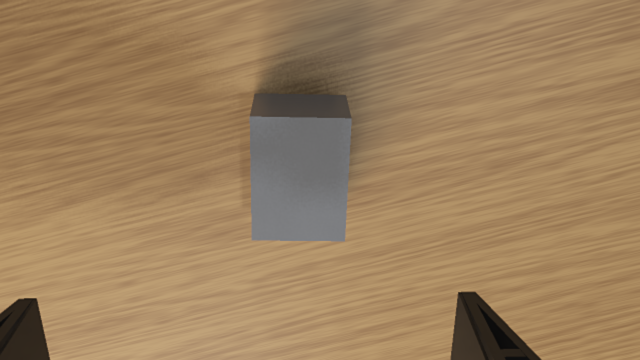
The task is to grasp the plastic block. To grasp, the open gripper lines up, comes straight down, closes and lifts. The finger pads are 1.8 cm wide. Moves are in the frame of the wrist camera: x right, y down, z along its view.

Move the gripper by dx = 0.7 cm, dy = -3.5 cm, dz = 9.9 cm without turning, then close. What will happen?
It's held firmly, and lifts cleanly.
